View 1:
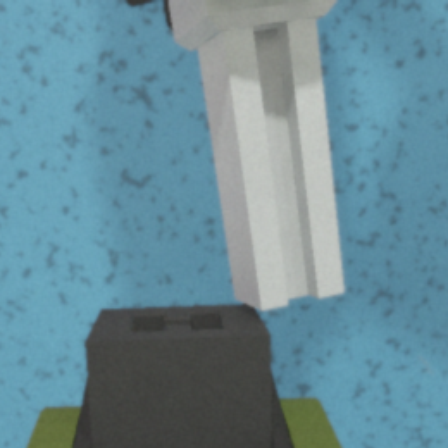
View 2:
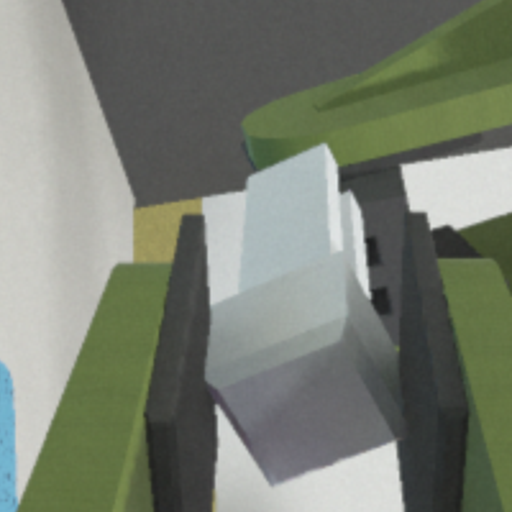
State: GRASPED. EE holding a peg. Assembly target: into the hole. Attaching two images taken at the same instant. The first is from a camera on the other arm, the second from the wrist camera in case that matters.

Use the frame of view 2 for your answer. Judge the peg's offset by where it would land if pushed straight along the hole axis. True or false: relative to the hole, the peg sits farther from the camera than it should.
False
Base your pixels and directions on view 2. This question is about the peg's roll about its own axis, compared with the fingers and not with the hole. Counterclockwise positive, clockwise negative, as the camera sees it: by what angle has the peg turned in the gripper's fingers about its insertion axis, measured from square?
25°
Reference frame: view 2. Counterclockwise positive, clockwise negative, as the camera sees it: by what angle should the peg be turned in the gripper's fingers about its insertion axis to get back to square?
-25°
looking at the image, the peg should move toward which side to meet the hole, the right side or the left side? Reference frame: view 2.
the right side
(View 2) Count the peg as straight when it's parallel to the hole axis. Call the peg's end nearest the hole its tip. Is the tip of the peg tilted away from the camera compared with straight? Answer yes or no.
no
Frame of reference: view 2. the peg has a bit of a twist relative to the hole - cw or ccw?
ccw
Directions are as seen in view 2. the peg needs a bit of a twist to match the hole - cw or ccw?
cw
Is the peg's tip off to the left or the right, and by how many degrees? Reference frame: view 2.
The left, 2°
